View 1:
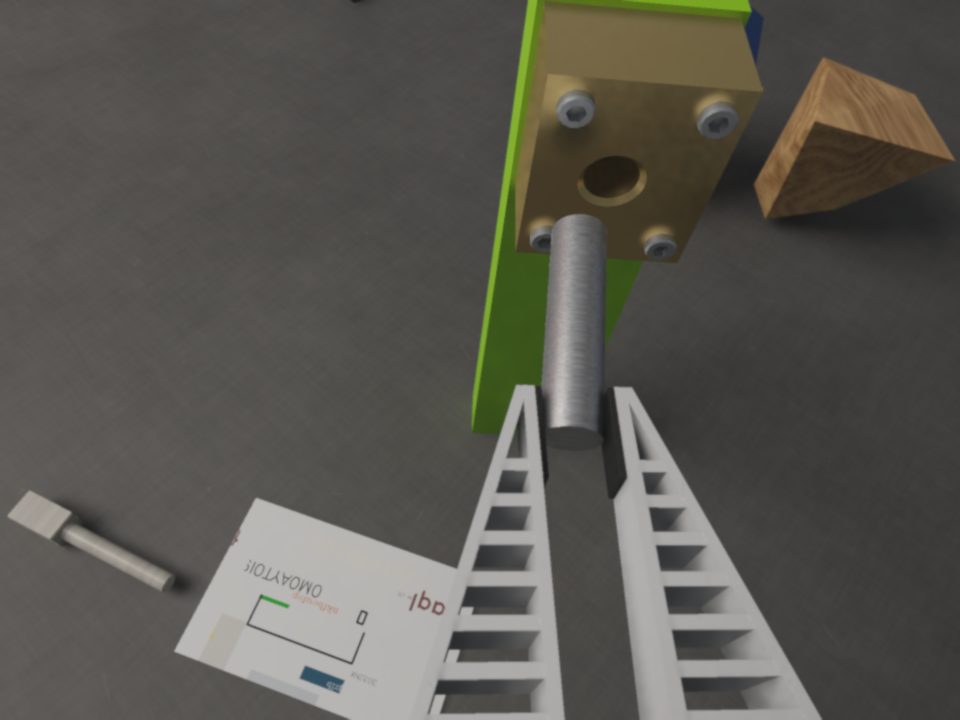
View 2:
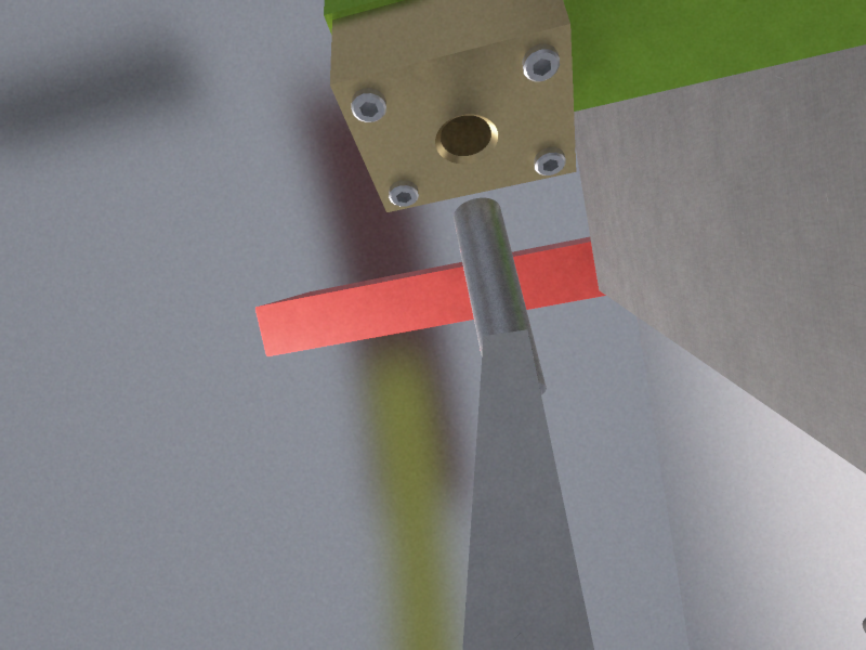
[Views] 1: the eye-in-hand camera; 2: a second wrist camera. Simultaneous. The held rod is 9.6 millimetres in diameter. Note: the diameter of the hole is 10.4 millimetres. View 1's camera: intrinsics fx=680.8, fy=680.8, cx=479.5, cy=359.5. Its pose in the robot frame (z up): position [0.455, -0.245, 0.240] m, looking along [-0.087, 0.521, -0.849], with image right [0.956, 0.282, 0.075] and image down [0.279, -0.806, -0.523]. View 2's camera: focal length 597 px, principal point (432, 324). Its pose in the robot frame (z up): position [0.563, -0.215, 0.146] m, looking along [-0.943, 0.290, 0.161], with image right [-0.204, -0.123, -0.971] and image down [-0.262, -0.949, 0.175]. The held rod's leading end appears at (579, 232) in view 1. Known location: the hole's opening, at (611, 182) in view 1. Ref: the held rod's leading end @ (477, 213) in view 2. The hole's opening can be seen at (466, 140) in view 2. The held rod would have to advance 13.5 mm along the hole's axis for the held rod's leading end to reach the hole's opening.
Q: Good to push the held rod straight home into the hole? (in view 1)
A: No. Swing the held rod's tail end 5° right and 2° toward the camera, pivoting on its tip. Move the held rod 7 mm right and 2 mm away from the camera. Then slide it straight in.
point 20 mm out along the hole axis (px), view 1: (621, 265)
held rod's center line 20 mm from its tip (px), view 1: (575, 330)
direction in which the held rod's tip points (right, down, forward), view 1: [0.10, -0.88, 0.47]
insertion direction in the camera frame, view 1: [0.02, -0.85, 0.53]
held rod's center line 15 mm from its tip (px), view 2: (491, 276)
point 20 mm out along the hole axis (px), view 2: (476, 215)
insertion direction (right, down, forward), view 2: [-0.07, -0.85, 0.52]
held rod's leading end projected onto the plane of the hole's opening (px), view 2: (470, 165)
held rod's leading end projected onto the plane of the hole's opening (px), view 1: (575, 177)
